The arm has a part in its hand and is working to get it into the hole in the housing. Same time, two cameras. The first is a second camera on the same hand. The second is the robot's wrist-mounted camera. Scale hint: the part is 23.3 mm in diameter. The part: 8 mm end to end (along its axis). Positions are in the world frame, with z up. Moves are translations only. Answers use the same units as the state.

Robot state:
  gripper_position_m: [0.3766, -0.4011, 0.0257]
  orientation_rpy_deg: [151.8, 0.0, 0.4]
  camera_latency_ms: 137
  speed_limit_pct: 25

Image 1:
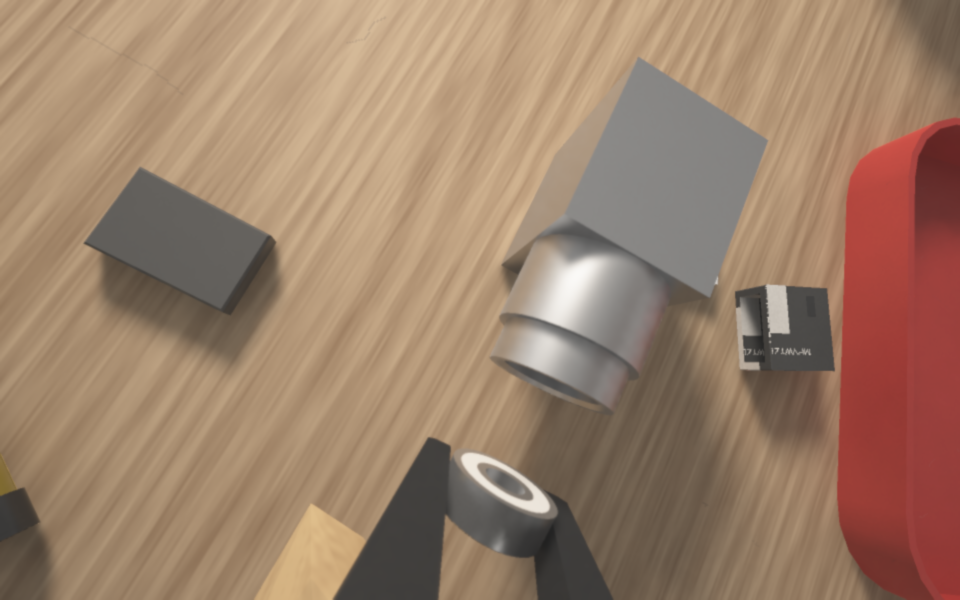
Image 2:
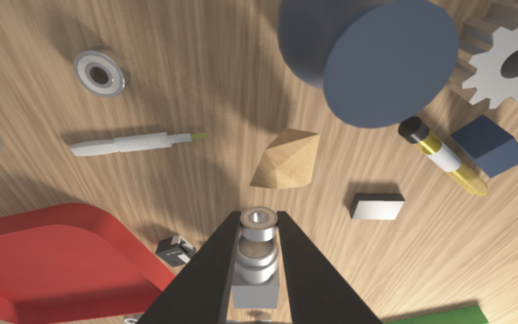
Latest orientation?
[151.8, 0.0, 0.4]
